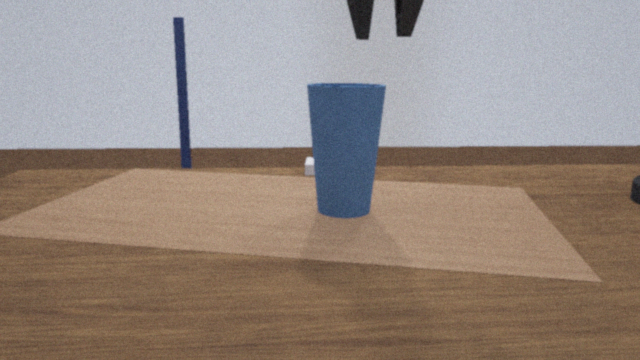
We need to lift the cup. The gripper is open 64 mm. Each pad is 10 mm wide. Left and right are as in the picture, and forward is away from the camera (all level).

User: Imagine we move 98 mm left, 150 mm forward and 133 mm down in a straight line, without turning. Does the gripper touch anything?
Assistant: Yes.
